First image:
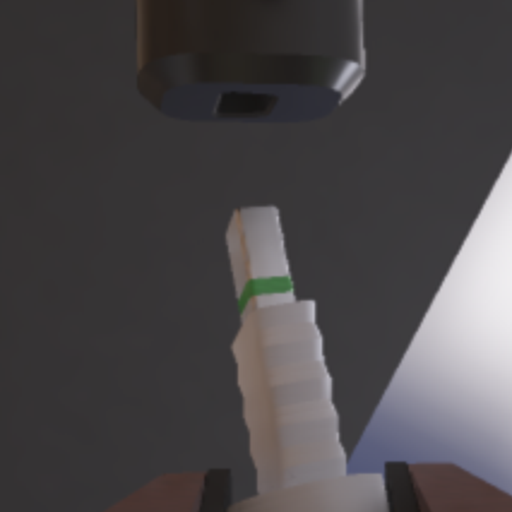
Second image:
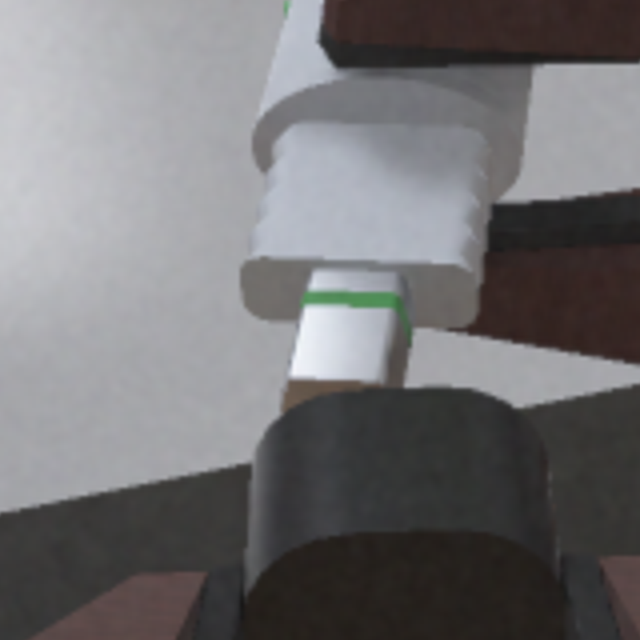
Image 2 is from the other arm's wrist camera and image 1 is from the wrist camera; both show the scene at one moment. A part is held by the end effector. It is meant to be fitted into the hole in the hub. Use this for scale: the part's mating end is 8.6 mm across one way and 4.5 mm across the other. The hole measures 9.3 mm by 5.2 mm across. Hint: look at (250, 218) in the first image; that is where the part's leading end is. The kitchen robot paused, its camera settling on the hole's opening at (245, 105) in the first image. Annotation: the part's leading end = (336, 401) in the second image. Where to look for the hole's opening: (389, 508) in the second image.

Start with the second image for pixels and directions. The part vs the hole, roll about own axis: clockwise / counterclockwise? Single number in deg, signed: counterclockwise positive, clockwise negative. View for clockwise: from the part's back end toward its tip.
-1
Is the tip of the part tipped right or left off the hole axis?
left
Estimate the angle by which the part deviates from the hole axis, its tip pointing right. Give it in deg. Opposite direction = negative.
-8
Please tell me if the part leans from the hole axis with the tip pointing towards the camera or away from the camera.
away
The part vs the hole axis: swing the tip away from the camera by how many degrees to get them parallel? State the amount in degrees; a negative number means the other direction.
-8
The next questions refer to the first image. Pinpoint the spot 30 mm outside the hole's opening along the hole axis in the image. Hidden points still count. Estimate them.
(253, 402)
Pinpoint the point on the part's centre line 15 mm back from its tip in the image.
(277, 359)
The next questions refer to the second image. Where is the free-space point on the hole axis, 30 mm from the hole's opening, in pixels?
(382, 262)
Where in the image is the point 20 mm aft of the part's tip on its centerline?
(372, 220)
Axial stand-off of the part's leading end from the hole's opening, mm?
11.1 mm
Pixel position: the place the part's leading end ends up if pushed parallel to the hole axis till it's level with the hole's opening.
(336, 502)
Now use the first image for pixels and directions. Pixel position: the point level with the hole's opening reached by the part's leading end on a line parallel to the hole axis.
(248, 114)
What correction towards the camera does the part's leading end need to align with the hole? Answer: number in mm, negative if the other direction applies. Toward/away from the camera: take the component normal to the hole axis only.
3.6
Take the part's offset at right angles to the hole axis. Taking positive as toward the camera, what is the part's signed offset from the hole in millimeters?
-3.6 mm
